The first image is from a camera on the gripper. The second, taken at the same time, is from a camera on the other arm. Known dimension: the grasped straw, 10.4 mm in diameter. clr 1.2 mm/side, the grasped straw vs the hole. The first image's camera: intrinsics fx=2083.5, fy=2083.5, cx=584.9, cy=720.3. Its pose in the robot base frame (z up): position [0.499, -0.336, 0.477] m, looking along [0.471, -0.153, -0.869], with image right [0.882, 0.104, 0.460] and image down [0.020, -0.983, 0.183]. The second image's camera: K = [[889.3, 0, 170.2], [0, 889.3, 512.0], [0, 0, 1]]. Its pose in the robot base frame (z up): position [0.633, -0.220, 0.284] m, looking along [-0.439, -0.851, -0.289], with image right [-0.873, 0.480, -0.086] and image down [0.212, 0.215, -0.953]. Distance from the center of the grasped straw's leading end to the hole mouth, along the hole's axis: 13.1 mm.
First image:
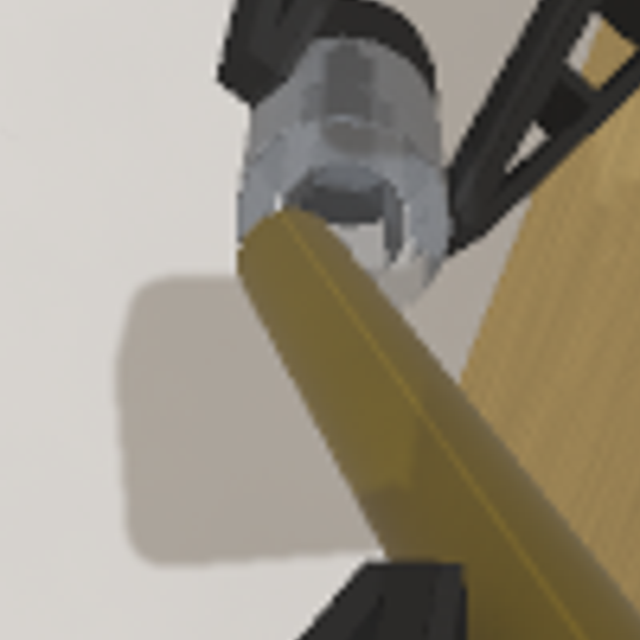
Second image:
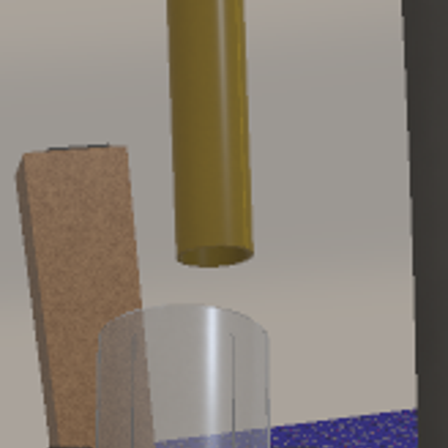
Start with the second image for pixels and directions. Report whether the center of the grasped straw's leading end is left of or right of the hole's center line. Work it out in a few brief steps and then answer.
Tip at (214, 256), hole at (183, 340)
Gap along the axis ≈ 13.1 mm
Pushed straight in, it lands at (215, 348)
Its miss has a component of 32.2 px right
Scale that way ≈ 7.71 px/mm
Offset = 32.2 / 7.71 = 4.2 mm
Final answer: Right

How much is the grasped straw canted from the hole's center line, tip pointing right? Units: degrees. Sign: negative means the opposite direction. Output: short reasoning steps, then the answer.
Tip at (214, 256)
30 mm back along its center line: (206, 33)
If it were straight, that would be at (213, 62)
The difference has a component of 7.6 px left
At about 7.26 px/mm, that's 7.6 / 7.26 = 1.0 mm
Its back end leans asin(1.0 / 30) = 2° that way, so its tip points right
Final answer: 2

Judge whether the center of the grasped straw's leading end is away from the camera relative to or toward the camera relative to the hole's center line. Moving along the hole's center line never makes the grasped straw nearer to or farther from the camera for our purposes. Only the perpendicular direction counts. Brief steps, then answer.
The second image: tip at (214, 256), hole at (183, 340)
The first image: tip at (291, 263), hole at (343, 225)
Let g be the gap along the axis, d the offset away from the second image's camera, and s the offset to the right in the second image
s ≈ 4.2 mm
In the second image it looks 11.0 mm out along the axis: 0.92 g - 0.4 d + 0.01 s = 11.0
In the first image it looks 3.9 mm out along the axis: 0.33 g + 0.75 d - 0.57 s = 3.9
Solving: g = 13.1 mm, d = 2.6 mm
Final answer: Away

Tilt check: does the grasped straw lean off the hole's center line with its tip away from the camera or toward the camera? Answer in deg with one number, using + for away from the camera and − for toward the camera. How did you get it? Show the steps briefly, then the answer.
Tip at (214, 256)
30 mm back along its center line: (206, 33)
If it were straight, that would be at (213, 62)
The difference has a component of 34.5 px toward the camera
At about 5.26 px/mm, that's 34.5 / 5.26 = 6.6 mm
Its back end leans asin(6.6 / 30) = 13° that way, so its tip points away from the camera
Final answer: 13
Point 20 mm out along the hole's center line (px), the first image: (341, 296)
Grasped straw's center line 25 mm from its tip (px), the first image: (330, 323)
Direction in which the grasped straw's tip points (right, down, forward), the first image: [-0.26, -0.40, 0.88]
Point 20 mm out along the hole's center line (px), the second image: (183, 199)
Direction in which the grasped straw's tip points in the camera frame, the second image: [0.04, 1.00, 0.00]
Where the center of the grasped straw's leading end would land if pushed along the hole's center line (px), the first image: (295, 218)

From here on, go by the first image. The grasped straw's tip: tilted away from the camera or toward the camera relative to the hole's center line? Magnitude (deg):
9 degrees away
